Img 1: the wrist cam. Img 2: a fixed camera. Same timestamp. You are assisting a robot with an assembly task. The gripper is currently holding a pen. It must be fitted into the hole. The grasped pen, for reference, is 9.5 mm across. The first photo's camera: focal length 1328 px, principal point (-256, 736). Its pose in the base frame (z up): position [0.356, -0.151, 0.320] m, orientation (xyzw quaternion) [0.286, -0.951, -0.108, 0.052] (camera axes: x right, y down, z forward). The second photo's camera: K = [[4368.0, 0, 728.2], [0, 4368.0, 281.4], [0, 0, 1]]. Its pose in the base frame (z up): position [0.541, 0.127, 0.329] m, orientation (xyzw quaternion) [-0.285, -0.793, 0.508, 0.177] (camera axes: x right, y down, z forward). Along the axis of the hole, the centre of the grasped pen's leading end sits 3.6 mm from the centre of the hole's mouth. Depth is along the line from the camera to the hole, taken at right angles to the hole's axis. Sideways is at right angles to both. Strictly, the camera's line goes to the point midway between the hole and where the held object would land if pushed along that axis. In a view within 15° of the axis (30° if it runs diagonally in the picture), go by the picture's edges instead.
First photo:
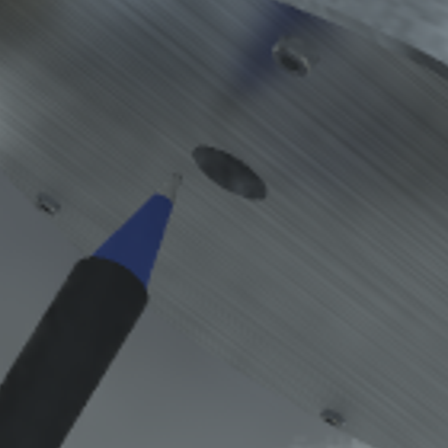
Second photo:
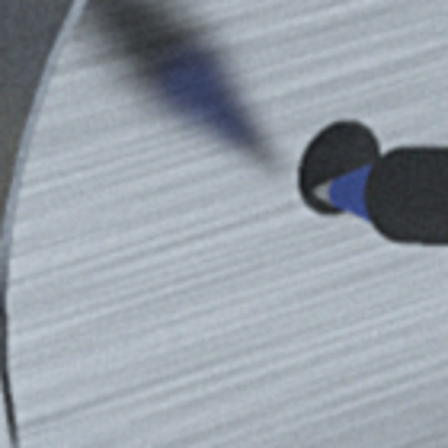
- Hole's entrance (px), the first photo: (229, 173)
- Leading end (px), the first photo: (178, 175)
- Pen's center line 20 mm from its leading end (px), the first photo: (93, 312)
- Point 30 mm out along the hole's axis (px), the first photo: (75, 394)
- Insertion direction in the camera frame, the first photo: [0.55, -0.81, -0.18]
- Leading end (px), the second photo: (319, 192)
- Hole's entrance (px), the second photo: (339, 168)
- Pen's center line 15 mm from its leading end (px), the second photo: (400, 194)
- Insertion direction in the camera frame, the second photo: [-0.63, -0.32, 0.71]
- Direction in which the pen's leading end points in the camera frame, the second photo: [-0.59, -0.03, 0.81]
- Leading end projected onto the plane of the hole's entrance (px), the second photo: (298, 181)
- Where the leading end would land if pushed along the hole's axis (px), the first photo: (197, 148)
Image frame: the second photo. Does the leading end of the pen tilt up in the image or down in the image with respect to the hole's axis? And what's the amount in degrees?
13.4 deg down
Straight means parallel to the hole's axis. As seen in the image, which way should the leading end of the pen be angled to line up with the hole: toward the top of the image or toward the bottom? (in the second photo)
top
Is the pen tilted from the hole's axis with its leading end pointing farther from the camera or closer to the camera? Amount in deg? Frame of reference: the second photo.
11.6 deg farther
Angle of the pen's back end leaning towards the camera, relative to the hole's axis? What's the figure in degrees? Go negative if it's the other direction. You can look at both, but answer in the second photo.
+11.6
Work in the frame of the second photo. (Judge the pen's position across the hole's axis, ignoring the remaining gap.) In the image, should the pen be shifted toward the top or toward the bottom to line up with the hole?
Toward the top
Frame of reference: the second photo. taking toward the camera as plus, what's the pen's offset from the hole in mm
+4 mm
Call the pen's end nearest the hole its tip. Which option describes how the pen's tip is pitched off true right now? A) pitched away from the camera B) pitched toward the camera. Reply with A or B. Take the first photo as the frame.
A
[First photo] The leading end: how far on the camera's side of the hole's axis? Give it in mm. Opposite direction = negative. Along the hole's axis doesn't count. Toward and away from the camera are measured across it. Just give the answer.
+1
